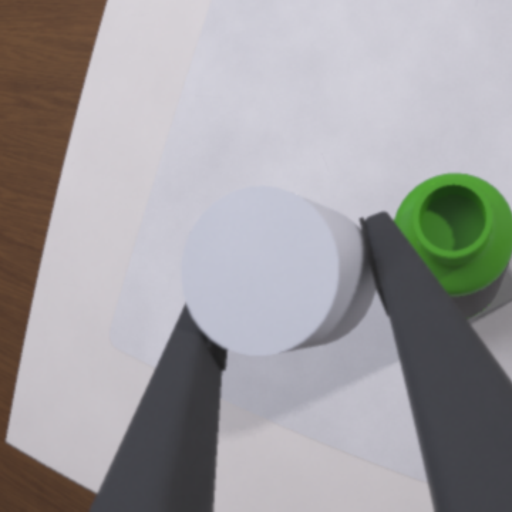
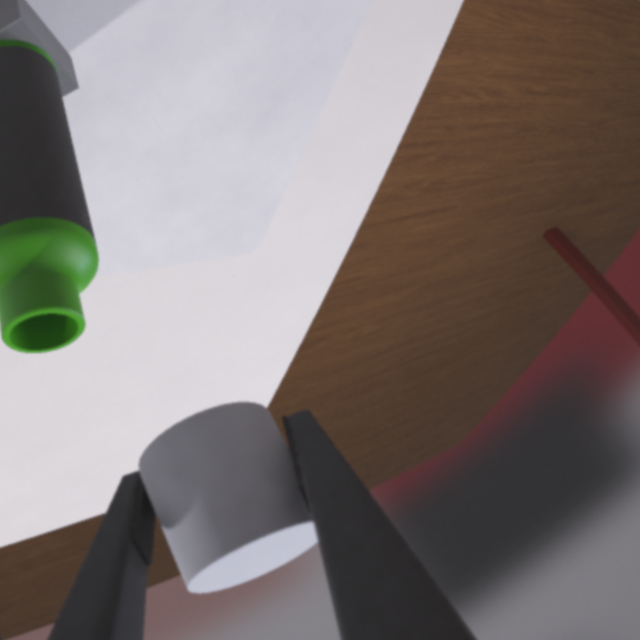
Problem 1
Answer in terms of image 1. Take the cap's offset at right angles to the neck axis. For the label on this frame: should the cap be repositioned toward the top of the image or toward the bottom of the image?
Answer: Top
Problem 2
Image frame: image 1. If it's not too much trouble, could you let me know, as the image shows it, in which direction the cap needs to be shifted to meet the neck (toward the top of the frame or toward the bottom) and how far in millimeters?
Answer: Toward the top of the frame, 21.1 mm
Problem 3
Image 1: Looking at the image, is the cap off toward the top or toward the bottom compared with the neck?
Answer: It's off toward the bottom of the image.
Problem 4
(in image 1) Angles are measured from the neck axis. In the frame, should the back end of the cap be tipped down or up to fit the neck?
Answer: up
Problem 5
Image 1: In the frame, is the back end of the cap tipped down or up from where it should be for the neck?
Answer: down
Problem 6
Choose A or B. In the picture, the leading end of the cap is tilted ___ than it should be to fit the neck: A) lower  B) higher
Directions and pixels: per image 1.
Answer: B
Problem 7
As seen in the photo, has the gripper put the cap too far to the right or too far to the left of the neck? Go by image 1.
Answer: It has put it too far to the left.
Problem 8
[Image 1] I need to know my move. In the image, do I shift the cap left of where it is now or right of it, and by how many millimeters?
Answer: Right of it, 30.7 mm
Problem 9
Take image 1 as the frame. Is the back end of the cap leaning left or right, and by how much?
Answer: Left, 7°
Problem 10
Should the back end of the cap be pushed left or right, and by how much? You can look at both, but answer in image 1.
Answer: Right, 7°
